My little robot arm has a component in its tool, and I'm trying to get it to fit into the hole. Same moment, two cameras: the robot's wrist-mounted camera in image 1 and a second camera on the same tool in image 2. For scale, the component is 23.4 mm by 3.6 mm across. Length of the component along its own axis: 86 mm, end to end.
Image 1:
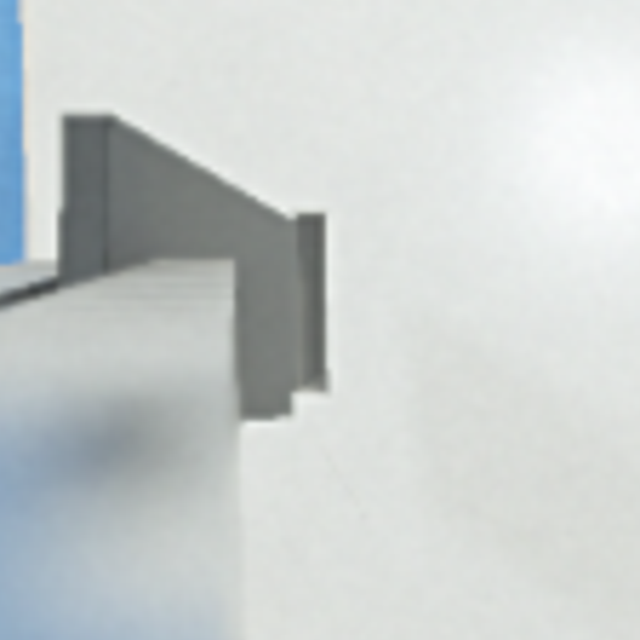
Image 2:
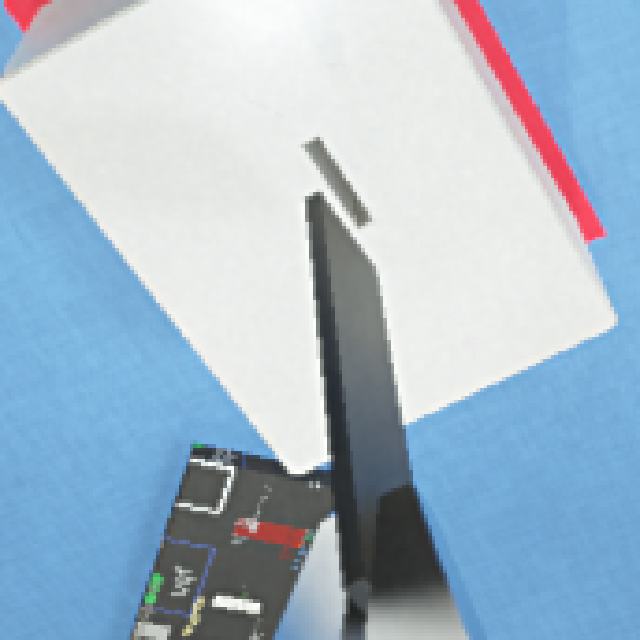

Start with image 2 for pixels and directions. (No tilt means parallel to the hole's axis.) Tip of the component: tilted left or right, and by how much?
Left by 3°

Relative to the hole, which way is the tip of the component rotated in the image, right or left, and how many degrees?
Left, 3 degrees

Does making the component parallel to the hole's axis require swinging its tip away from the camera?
yes

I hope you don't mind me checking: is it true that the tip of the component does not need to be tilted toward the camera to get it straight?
Yes

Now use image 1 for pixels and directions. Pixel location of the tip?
[281, 319]

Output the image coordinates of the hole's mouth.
[309, 304]

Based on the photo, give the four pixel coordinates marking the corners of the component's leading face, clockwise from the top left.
[267, 221], [297, 221], [295, 417], [265, 417]

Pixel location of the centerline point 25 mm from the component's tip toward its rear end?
[242, 310]

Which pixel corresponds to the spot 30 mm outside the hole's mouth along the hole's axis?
[266, 327]

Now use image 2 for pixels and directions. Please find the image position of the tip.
[341, 233]

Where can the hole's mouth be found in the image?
[338, 184]

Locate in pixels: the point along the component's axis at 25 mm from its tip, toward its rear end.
[353, 319]

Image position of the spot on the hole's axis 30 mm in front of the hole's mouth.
[342, 260]

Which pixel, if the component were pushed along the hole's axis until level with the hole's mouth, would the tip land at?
[338, 184]

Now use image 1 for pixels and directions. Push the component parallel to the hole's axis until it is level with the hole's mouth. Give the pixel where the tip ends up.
[309, 304]

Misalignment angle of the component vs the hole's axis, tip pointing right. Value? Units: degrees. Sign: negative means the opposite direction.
-1
